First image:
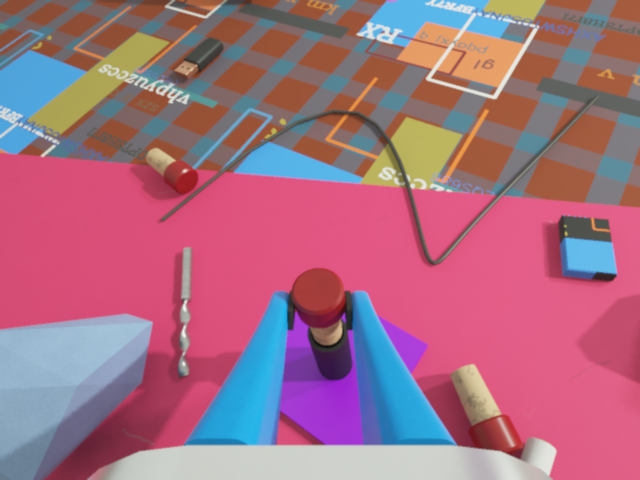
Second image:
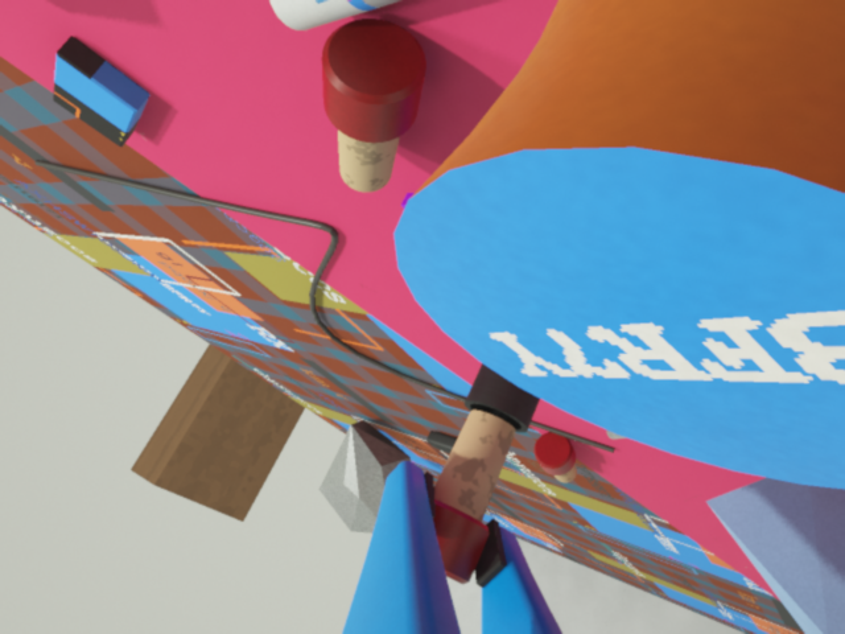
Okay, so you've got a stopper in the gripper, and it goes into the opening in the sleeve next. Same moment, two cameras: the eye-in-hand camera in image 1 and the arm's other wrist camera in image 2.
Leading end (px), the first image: [327, 331]
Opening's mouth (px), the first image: [327, 332]
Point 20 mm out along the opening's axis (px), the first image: [321, 310]
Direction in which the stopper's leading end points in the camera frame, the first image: [0.11, 0.55, 0.83]
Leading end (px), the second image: [493, 421]
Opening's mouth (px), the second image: [495, 416]
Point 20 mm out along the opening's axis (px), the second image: [460, 499]
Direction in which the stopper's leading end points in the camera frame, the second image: [0.42, -0.84, 0.33]
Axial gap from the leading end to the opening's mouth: 1 mm
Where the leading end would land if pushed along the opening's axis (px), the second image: [495, 416]
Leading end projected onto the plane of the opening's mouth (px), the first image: [327, 332]
